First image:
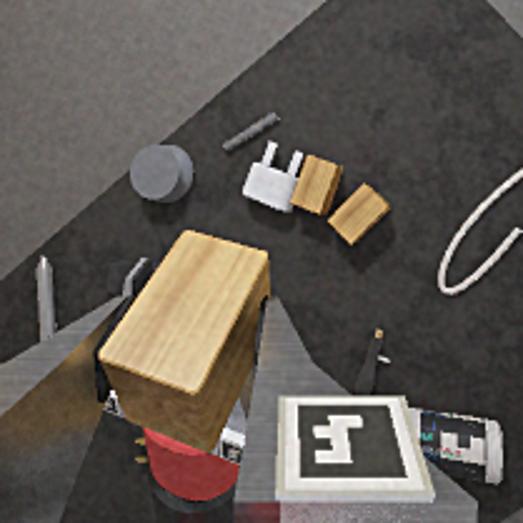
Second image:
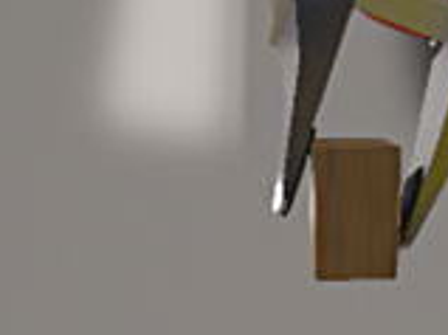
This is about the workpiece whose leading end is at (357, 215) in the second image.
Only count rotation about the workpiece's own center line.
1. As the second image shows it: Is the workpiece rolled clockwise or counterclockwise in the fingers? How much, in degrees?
20° counterclockwise
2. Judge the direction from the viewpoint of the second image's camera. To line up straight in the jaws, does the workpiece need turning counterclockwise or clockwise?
clockwise
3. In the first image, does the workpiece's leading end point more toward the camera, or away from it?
away
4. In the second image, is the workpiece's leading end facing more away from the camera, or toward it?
toward
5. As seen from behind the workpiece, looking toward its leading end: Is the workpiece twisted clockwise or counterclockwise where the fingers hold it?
clockwise
